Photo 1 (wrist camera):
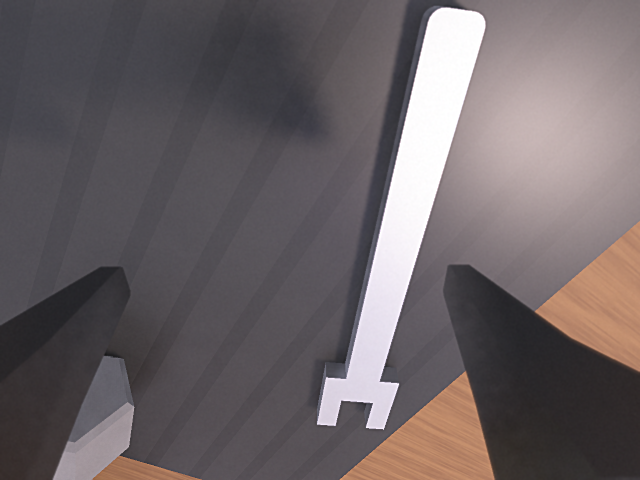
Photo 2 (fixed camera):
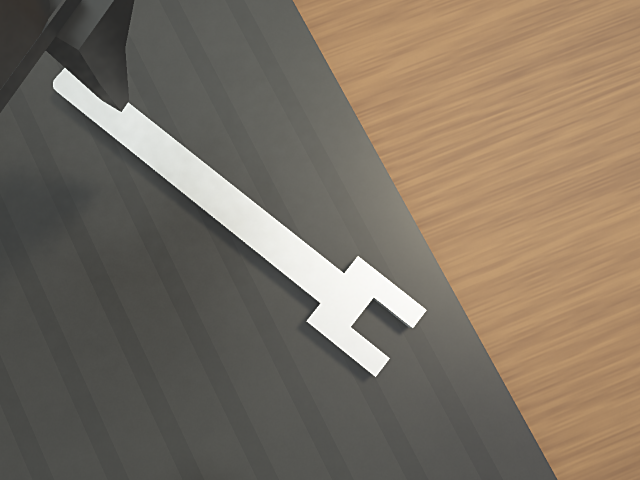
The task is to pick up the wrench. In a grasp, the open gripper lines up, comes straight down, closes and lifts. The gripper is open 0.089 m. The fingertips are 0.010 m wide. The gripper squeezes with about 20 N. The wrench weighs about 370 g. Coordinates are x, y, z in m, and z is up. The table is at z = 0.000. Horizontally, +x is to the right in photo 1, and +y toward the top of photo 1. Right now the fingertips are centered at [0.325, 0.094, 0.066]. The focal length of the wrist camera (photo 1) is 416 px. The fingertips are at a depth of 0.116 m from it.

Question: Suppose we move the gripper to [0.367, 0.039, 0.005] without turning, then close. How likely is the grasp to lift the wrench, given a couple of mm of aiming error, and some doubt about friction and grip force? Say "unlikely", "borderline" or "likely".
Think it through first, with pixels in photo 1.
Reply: Open fingertips: [295, 293] and [483, 292]
Their height above the table: 0.005 m
Way in: clear.
The fingers overlap it by 0.005 m from their tips.
Width at the pads: 0.019 m
Once gripped, the pads press on it about 5° from head-on.
Weight: about 370 g
Center of mass: [382, 292], 0.001 m horizontally from the middle of where it's gripped
The pads can hold that.
Answer: likely

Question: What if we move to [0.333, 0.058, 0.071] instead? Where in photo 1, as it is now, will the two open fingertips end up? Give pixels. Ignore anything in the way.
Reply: [175, 380] and [457, 379]

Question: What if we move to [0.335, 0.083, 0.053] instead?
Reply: [182, 283] and [461, 281]

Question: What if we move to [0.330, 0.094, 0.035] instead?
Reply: [177, 224] and [438, 222]

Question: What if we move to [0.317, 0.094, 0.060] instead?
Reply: [107, 268] and [414, 267]

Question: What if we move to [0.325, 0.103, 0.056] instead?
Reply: [131, 234] and [441, 232]

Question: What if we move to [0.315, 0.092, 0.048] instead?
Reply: [118, 251] and [398, 249]

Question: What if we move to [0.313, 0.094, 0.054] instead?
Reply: [101, 256] and [395, 255]

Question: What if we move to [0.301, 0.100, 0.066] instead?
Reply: [32, 261] and [361, 259]
